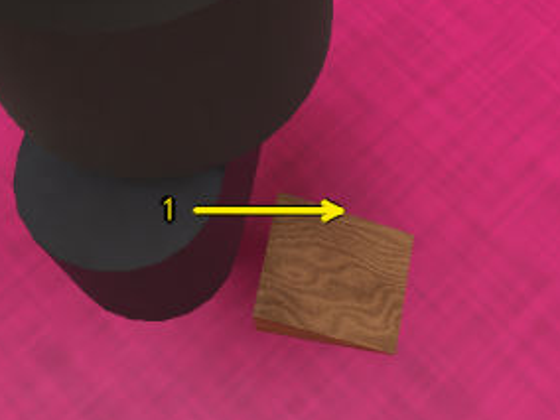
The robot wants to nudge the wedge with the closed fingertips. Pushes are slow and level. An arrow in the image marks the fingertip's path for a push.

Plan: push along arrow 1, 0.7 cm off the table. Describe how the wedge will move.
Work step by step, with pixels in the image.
The push goes from [196, 210] to [340, 210].
In the image, it goes mostly right.
The center of mass is at [318, 273].
The push's line passes above the center of mass.
Pushing right, above the center of mass, turns it clockwise.
Answer: It slides, and turns clockwise by about 40° (seen from above).
